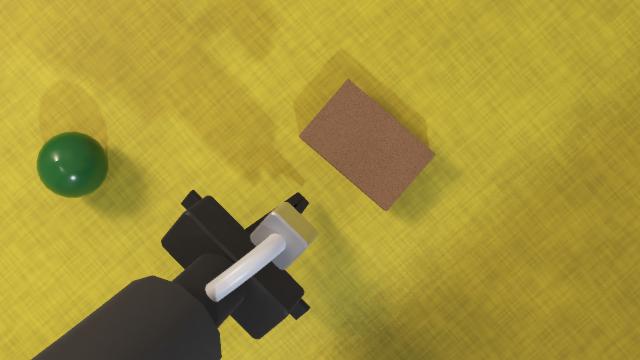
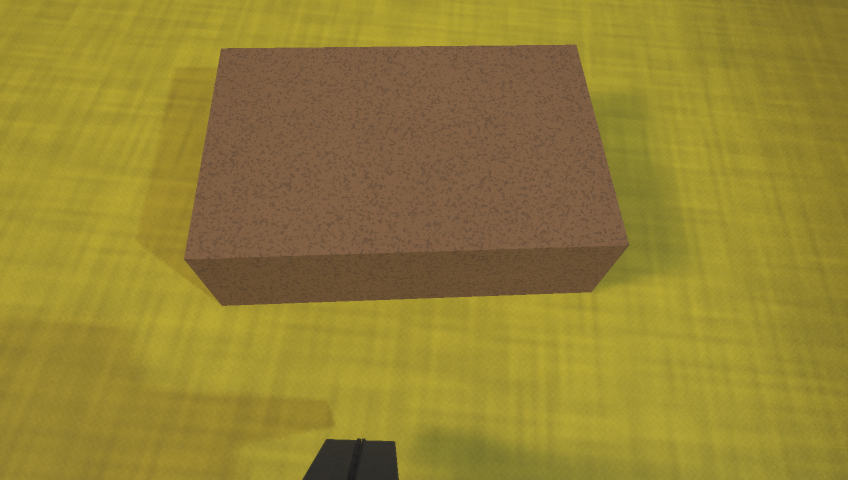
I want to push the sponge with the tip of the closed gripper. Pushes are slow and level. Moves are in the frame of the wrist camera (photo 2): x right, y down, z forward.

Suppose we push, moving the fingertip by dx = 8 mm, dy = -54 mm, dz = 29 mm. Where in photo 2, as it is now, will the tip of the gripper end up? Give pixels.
(401, 212)

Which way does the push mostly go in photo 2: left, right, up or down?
up

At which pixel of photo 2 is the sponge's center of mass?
(406, 170)

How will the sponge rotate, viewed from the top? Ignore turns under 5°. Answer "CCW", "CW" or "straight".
straight
